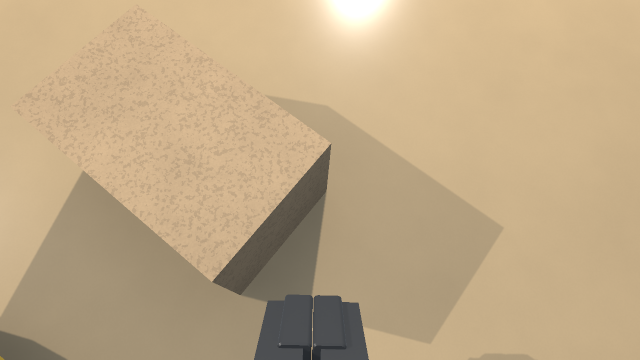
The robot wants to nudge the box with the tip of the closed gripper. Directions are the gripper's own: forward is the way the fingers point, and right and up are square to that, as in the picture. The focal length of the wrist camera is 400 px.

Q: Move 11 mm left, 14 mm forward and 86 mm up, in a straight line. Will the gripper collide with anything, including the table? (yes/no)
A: no

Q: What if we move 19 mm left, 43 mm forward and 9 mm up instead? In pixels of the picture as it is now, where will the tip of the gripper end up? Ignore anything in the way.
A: [272, 248]
